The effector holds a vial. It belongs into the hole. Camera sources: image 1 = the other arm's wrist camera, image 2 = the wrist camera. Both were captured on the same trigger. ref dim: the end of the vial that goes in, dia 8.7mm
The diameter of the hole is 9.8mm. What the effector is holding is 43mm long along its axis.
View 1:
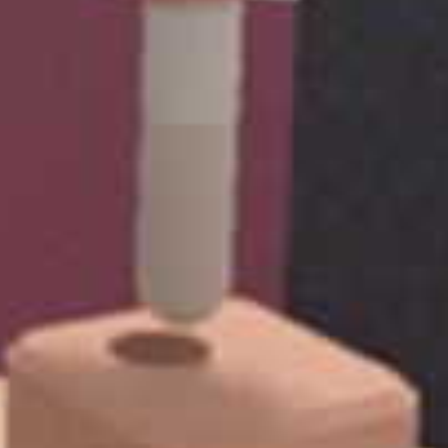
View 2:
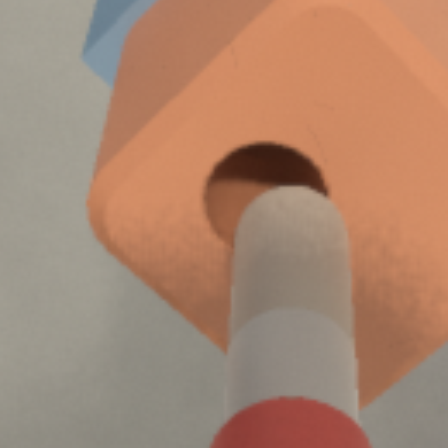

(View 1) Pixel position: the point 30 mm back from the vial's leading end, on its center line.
[192, 17]
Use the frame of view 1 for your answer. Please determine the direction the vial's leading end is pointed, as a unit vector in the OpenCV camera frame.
[0.00, 0.97, 0.23]
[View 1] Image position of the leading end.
[181, 323]
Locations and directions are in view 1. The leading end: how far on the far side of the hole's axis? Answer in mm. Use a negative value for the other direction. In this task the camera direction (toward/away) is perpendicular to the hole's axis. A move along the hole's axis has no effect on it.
-0.2
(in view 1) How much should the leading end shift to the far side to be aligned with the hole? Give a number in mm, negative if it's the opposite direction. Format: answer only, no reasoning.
+0.2
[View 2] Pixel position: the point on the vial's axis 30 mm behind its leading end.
[290, 440]
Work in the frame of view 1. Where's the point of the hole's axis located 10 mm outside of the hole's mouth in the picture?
[162, 247]
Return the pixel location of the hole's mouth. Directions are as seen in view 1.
[158, 347]
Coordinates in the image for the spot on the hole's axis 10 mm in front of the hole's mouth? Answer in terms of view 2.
[263, 264]
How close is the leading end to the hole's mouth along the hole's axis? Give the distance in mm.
2.6 mm
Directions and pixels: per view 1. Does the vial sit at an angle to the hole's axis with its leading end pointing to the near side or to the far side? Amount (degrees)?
Far side, 1°
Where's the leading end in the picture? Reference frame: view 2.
[291, 217]
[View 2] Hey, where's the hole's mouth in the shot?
[266, 203]
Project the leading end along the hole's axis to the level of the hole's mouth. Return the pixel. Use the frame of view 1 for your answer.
[180, 349]
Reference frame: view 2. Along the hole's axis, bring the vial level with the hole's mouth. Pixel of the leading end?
[292, 202]
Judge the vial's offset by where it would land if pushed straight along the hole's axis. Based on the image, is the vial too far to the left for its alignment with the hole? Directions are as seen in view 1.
No
